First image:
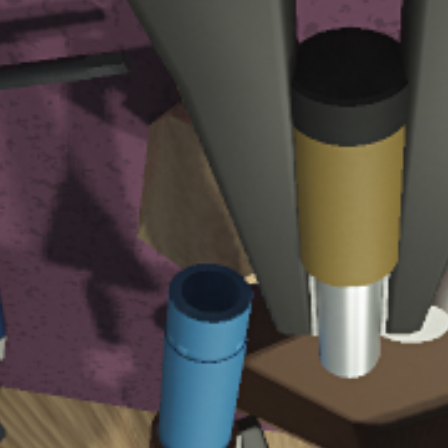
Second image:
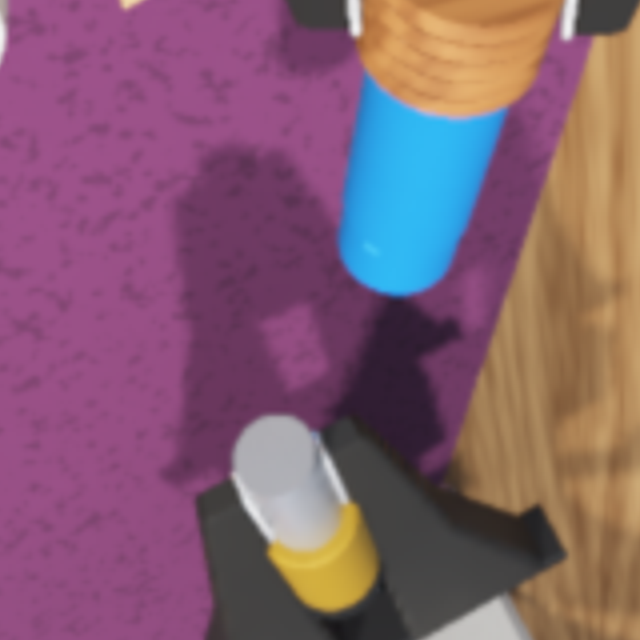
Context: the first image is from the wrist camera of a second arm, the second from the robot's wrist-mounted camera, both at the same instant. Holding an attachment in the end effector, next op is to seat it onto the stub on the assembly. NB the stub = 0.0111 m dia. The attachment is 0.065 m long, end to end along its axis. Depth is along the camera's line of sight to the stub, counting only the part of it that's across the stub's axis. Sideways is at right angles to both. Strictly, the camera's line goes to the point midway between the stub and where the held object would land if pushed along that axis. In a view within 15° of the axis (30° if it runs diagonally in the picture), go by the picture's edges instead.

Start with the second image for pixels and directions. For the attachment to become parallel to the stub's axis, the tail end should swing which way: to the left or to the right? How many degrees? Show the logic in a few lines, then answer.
Leading end at (396, 240)
50 mm back along its center line: (449, 37)
If it were straight, that would be at (351, 40)
The difference has a component of 92.6 px to the right
At about 8.72 px/mm, that's 92.6 / 8.72 = 10.6 mm
Its tail end leans asin(10.6 / 50) = 12° that way, so its leading end points to the left
Answer: 12° left
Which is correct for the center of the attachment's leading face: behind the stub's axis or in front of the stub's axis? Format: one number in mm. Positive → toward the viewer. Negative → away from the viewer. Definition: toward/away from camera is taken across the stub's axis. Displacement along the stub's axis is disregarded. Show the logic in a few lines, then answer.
The second image: leading end at (396, 240), stub at (274, 455)
The first image: leading end at (210, 291), stub at (349, 352)
Let g be the gap along the axis, d the offset away from the second image's camera, and s the offset to the right in the second image
s ≈ 25.9 mm
In the second image it looks 16.5 mm out along the axis: 0.36 g + 0.92 d - 0.18 s = 16.5
In the first image it looks -12.5 mm out along the axis: 0.58 g - 0.81 d + 0.09 s = -12.5
Solving: g = 4.2 mm, d = 21.3 mm
Answer: -21.3
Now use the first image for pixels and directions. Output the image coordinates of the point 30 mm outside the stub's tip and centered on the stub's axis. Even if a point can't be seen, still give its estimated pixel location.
(349, 434)
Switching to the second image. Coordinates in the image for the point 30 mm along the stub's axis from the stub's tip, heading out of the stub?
(228, 372)
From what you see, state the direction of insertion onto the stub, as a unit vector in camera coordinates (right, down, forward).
[0.08, 0.58, 0.81]
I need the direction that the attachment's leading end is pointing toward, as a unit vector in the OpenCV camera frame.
[-0.15, 0.59, 0.80]
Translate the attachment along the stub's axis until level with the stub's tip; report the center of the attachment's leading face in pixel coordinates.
(399, 253)
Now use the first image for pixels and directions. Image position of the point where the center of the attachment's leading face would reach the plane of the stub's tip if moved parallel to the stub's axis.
(208, 277)
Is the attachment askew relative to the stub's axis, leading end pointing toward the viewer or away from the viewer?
away
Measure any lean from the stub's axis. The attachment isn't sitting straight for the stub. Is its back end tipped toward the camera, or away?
Toward
